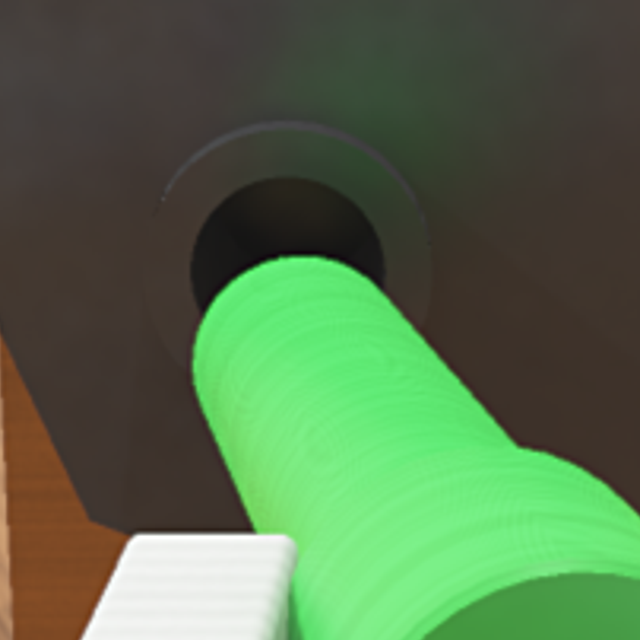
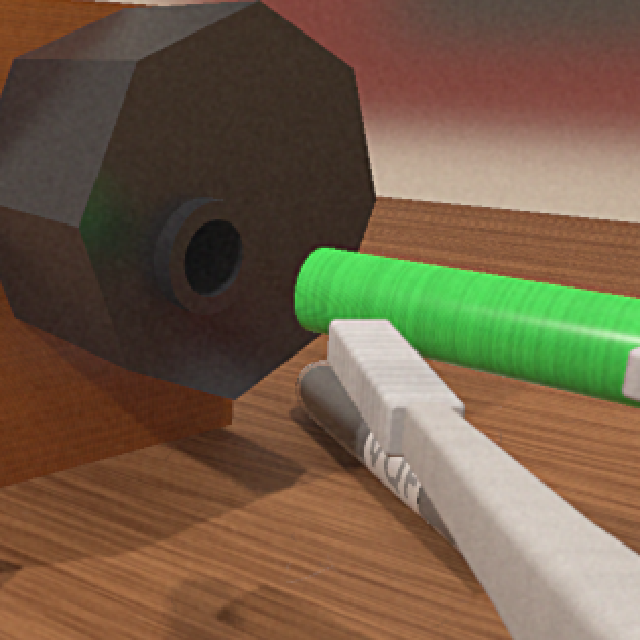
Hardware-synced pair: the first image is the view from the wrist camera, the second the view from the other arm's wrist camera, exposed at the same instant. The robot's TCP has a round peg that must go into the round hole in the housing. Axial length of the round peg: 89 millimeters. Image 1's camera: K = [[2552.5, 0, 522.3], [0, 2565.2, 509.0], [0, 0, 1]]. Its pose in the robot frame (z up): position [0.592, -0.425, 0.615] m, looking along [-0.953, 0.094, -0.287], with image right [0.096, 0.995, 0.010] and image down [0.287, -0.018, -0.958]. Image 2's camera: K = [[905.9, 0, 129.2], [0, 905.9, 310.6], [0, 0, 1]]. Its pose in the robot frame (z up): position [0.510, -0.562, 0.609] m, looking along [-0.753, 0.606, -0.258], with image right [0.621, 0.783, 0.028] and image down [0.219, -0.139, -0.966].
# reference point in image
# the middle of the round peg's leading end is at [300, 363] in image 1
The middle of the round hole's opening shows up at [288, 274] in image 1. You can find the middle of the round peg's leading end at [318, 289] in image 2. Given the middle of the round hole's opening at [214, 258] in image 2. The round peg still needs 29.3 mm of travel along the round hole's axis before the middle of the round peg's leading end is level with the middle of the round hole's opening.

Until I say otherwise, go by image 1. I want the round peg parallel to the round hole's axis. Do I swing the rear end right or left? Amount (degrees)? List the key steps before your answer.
Tip at [300, 363]
50 mm back along its center line: [415, 544]
If it were straight, that would be at [281, 560]
The difference has a component of 134.9 px right
At about 16.8 px/mm, that's 134.9 / 16.8 = 8.0 mm
Its rear end leans asin(8.0 / 50) = 9° that way, so its tip points left
So: Left, 9°
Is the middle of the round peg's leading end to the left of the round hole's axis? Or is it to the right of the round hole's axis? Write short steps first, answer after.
Tip at [300, 363], round hole at [288, 274]
Gap along the axis ≈ 29.3 mm
Pushed straight in, it lands at [308, 287]
Its miss has a component of 19.9 px right
Scale that way ≈ 11.26 px/mm
Offset = 19.9 / 11.26 = 1.8 mm
So: Right
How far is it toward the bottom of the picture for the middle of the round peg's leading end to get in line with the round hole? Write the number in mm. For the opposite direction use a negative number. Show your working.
Tip at [300, 363], round hole at [288, 274]
Gap along the axis ≈ 29.3 mm
Pushed straight in, it lands at [308, 287]
Its miss has a component of 13.2 px toward the bottom of the picture
Scale that way ≈ 11.1 px/mm
Offset = 13.2 / 11.1 = 1.2 mm
So: -1.2
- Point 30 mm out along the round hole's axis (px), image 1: [277, 351]
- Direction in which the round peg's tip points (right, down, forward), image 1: [-0.22, -0.27, 0.94]
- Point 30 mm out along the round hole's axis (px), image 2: [315, 285]
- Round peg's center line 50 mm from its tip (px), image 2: [584, 342]
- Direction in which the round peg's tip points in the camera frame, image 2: [-0.71, -0.19, 0.67]
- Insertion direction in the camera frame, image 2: [-0.59, -0.22, 0.77]
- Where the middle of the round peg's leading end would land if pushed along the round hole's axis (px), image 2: [219, 262]
